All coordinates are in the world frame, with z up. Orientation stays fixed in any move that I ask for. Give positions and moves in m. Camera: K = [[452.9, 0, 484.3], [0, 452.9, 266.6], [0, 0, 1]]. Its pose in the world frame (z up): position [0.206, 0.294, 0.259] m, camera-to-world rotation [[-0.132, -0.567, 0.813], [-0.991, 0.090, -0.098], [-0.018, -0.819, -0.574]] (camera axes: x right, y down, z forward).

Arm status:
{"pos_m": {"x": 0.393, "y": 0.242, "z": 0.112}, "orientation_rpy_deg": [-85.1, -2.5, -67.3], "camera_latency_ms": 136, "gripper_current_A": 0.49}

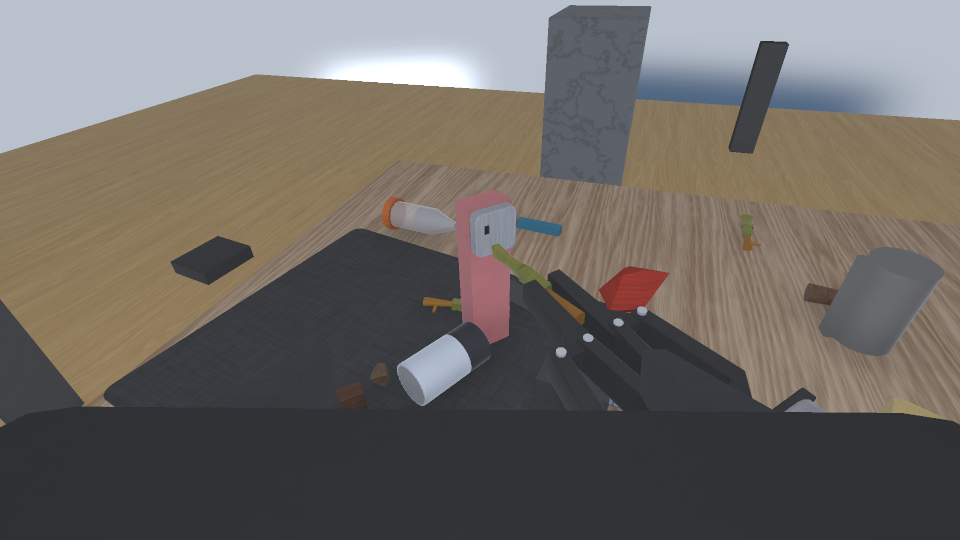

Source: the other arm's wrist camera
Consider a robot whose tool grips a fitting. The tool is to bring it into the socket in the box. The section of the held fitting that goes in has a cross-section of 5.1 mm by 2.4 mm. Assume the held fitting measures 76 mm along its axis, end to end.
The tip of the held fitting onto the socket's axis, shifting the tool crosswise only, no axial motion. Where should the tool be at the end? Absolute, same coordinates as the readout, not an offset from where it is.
{"x": 0.396, "y": 0.235, "z": 0.112}
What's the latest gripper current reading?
0.49 A
